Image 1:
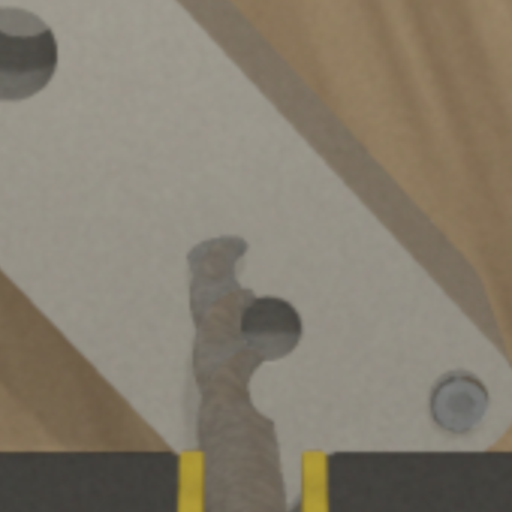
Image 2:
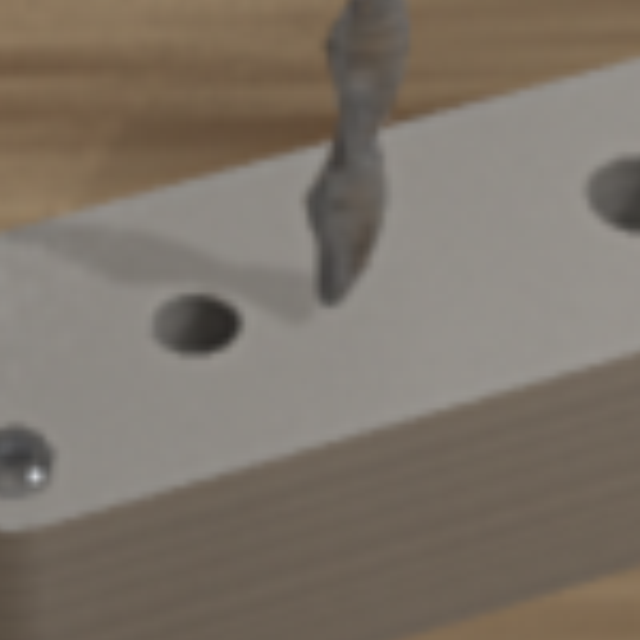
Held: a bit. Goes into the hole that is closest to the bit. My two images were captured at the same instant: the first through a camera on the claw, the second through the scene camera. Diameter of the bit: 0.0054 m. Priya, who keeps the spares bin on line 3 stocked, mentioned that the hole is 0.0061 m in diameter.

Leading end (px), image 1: (217, 251)
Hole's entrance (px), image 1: (267, 330)
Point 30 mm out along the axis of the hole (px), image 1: (286, 499)
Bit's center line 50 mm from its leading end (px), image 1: (242, 490)
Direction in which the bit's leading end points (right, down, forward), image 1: [-0.05, -0.07, 1.00]
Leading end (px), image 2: (334, 280)
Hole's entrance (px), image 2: (194, 322)
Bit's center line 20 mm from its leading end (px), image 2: (365, 56)
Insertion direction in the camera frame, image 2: [0.03, 0.78, 0.63]
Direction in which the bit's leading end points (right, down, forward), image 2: [-0.05, 0.75, 0.66]
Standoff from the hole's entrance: 2.4 mm
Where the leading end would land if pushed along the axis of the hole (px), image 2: (334, 307)
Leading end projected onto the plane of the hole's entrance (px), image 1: (217, 240)
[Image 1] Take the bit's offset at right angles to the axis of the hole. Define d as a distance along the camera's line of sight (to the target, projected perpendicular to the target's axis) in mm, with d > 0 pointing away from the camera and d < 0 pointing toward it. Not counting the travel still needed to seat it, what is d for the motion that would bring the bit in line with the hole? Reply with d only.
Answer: 8.8
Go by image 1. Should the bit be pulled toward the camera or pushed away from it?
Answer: pushed
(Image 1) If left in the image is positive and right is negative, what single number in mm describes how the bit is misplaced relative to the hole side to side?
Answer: +3.7 mm
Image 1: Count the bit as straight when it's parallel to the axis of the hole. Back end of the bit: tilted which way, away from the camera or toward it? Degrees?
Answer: Toward the camera, 5°
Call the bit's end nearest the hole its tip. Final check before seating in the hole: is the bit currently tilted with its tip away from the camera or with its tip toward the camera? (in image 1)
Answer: It is tilted with its tip 5° away from the camera.
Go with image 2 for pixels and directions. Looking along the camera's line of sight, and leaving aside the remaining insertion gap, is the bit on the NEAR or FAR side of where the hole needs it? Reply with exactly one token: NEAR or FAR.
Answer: FAR
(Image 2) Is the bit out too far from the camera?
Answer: Yes
